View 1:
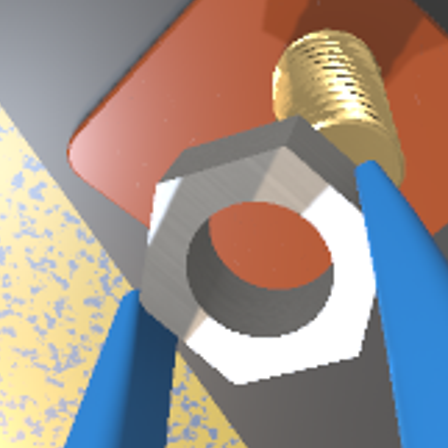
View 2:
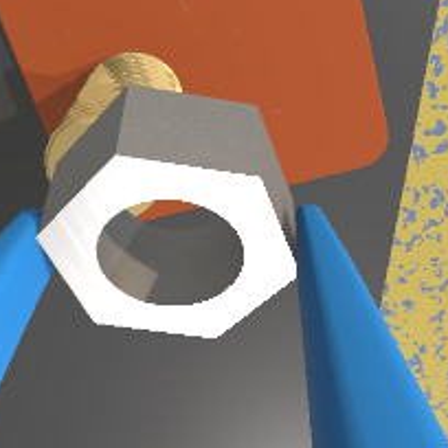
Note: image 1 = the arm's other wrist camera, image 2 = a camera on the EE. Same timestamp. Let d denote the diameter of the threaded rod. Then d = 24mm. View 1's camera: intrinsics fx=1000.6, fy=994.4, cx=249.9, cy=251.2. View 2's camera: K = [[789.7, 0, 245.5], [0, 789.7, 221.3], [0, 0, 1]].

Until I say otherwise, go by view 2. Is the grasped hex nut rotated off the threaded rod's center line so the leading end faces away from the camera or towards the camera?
towards
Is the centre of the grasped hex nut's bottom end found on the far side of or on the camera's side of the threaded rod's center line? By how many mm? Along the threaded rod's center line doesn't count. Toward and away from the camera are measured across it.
5.2 mm to the camera's side
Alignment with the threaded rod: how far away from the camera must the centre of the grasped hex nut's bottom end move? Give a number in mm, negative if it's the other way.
5.2
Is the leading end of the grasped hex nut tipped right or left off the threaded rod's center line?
left
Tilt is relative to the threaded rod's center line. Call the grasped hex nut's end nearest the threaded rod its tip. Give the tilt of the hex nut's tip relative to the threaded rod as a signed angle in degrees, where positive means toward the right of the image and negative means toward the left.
-6.1°
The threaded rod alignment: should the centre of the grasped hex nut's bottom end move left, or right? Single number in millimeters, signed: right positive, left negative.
-13.5
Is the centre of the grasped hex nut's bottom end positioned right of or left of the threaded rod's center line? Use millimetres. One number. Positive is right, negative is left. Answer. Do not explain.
13.5
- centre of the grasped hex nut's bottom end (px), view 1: [275, 228]
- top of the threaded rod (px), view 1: [341, 176]
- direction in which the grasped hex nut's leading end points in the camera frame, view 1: [0.15, -0.38, 0.91]
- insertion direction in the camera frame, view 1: [0.00, -0.56, 0.83]
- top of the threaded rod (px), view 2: [104, 170]
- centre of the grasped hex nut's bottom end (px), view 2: [177, 180]
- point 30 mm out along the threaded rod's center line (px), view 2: [72, 244]
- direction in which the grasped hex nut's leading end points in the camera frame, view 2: [-0.01, -0.66, 0.75]
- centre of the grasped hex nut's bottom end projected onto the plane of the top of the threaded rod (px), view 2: [179, 168]
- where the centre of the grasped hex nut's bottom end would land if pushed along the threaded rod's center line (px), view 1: [274, 212]
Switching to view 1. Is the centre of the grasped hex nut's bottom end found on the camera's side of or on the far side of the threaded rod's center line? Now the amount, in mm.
6.6 mm to the far side
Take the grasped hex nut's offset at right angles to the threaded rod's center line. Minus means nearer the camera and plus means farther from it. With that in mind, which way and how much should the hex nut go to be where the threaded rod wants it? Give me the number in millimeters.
-6.6 mm
